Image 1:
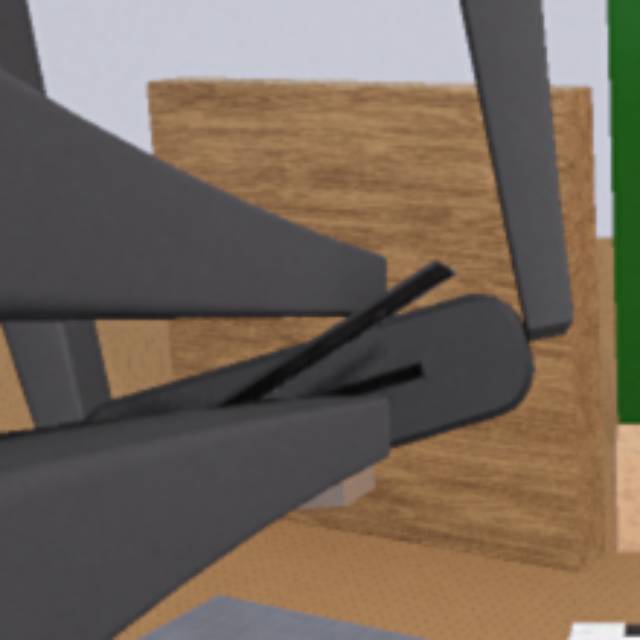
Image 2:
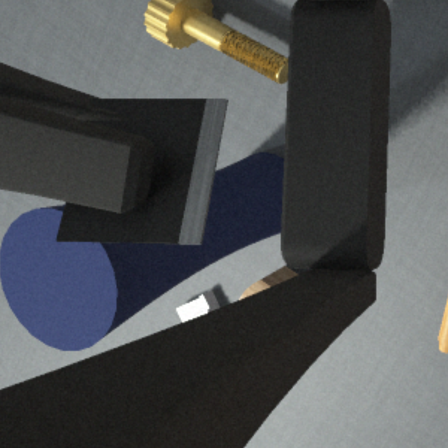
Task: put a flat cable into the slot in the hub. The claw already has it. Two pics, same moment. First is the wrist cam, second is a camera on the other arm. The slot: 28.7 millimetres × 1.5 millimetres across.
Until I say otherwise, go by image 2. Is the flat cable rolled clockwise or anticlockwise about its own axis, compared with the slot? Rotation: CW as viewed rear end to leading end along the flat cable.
Anticlockwise
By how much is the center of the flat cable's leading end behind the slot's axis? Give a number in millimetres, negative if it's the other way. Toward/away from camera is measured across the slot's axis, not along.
-5.4
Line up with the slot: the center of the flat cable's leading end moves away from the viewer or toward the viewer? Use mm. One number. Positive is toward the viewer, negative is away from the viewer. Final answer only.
-5.4
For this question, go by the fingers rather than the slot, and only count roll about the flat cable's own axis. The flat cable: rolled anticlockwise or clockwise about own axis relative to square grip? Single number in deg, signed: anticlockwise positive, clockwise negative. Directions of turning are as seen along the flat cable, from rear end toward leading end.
32.0
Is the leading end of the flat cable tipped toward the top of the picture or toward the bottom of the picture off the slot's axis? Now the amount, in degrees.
Up, 0.1 deg
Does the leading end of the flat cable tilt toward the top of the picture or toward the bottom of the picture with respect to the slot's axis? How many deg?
Up, 0.1 deg
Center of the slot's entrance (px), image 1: (296, 408)
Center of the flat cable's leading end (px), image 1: (341, 345)
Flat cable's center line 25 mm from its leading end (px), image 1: (302, 350)
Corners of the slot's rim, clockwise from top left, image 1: (168, 439), (418, 364), (422, 377), (172, 451)
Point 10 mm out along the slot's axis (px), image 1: (280, 413)
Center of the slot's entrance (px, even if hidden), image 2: (296, 126)
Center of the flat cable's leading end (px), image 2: (214, 169)
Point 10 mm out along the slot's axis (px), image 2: (245, 125)
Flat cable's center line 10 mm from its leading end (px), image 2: (162, 168)
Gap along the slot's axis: 13.3 mm
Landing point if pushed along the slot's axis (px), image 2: (285, 170)
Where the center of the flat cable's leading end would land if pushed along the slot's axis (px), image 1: (357, 343)
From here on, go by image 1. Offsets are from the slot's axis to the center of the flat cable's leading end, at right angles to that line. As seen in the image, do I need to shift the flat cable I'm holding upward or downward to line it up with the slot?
downward
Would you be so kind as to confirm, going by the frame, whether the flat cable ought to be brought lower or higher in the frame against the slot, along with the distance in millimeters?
Lower, 7.2 mm
